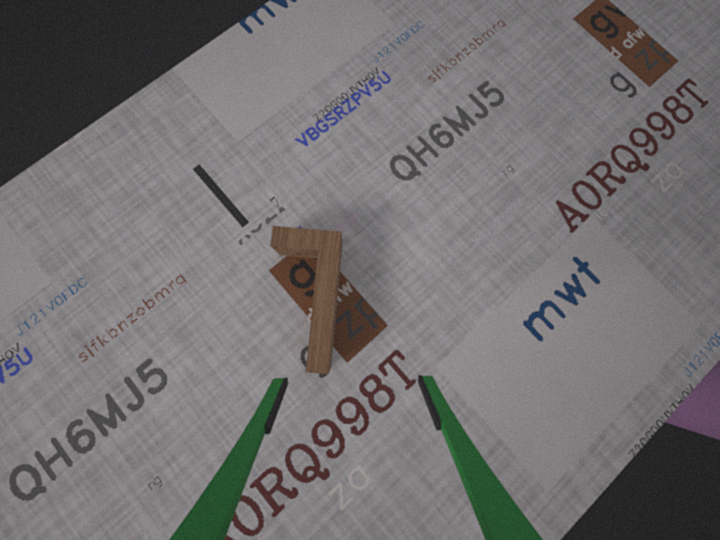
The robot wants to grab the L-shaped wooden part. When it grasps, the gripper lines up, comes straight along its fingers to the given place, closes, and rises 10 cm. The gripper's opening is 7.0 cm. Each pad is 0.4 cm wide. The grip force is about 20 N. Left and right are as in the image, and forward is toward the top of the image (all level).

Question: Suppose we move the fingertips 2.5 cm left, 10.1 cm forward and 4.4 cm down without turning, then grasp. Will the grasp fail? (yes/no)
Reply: yes

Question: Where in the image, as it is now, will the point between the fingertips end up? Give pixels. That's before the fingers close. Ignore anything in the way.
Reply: [319, 224]

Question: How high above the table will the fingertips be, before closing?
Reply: 4.2 cm
